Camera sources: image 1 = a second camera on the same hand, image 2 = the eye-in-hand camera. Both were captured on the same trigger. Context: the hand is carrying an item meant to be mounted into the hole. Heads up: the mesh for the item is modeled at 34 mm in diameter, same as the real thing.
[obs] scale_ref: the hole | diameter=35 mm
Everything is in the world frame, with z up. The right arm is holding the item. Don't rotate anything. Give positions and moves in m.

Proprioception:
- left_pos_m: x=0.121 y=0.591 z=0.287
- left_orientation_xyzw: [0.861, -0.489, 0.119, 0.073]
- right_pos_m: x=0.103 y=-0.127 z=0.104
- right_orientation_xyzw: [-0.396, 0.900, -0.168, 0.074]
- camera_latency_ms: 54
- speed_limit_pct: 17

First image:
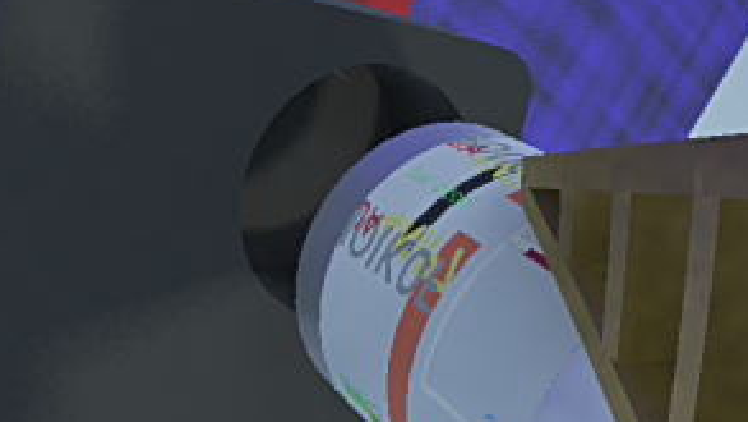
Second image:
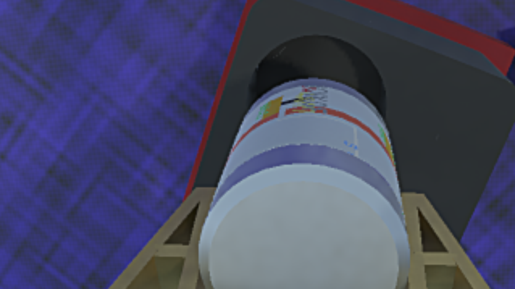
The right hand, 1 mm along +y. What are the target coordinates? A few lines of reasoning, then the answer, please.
Now at x=0.103 y=-0.127 z=0.104
Move by x=0.000 y=0.001 z=0.000
x: 0.103 + 0.000 = 0.103
y: -0.127 + 0.001 = -0.126
z: 0.104 + 0.000 = 0.104
Final answer: x=0.103 y=-0.126 z=0.104
